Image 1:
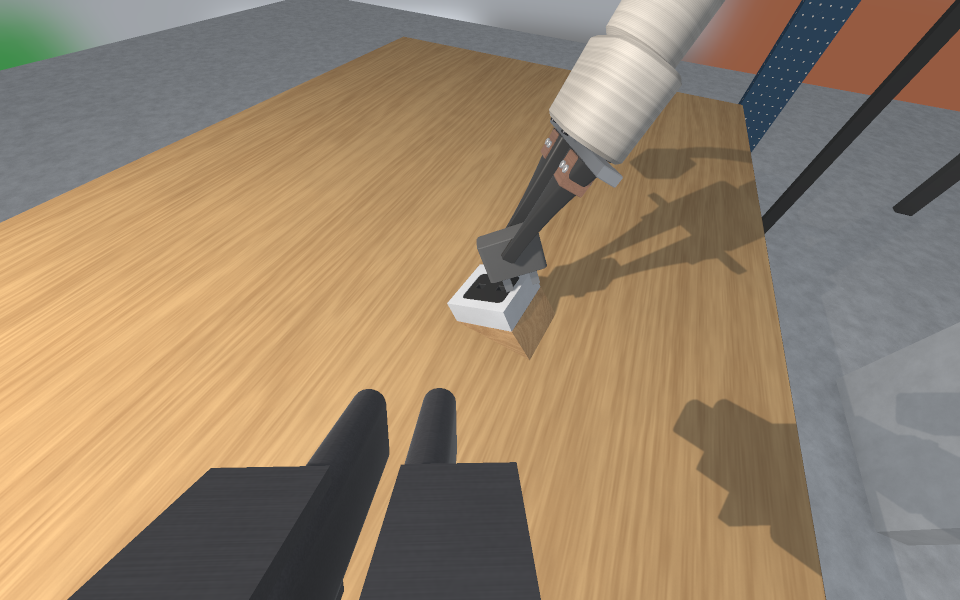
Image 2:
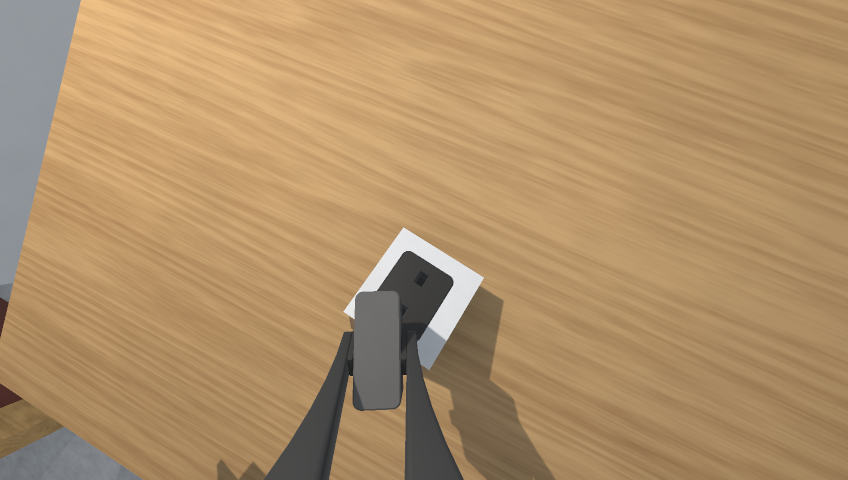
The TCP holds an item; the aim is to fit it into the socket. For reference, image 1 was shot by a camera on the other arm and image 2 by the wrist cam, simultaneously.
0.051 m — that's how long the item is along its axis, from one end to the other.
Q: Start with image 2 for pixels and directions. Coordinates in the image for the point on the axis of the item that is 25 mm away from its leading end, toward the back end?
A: [382, 347]
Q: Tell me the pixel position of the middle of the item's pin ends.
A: [386, 346]
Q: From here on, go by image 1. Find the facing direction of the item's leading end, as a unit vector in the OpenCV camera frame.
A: [0.32, 0.74, 0.59]
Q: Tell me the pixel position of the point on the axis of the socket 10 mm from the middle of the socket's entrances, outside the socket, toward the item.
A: [486, 278]
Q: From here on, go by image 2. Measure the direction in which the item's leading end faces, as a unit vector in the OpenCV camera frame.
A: [-0.03, 0.29, 0.96]
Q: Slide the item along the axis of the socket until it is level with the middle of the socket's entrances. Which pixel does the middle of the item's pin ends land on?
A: [386, 346]
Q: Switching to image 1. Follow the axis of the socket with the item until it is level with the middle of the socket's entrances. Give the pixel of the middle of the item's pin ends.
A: [523, 287]
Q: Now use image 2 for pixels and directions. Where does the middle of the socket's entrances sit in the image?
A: [410, 294]
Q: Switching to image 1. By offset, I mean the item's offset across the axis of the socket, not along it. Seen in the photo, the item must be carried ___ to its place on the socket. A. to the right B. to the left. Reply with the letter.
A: B
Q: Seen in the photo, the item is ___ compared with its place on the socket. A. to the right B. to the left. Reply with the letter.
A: A
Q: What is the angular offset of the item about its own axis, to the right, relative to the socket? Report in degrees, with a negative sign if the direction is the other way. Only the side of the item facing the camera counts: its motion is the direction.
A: 35
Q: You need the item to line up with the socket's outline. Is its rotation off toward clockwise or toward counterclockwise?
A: It's off toward counterclockwise.
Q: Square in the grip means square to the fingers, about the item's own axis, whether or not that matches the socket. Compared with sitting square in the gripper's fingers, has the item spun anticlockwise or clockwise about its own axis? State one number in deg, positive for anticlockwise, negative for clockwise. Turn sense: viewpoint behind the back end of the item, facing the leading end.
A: 1
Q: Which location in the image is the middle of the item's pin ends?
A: [523, 286]
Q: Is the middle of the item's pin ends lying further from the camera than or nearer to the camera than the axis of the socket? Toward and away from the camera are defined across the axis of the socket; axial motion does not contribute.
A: nearer
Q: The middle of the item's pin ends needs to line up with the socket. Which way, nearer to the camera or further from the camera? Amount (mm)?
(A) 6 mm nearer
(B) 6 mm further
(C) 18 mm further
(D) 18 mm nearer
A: C
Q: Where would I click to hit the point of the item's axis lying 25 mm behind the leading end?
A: [515, 262]
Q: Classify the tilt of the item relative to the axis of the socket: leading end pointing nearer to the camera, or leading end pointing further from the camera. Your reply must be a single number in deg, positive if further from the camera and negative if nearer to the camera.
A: 1
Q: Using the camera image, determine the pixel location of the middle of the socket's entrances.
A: [490, 287]
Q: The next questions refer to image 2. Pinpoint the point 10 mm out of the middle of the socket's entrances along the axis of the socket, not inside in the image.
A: [411, 291]
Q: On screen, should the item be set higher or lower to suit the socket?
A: higher
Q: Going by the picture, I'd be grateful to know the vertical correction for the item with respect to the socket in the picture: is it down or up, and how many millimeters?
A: Up, 28 mm
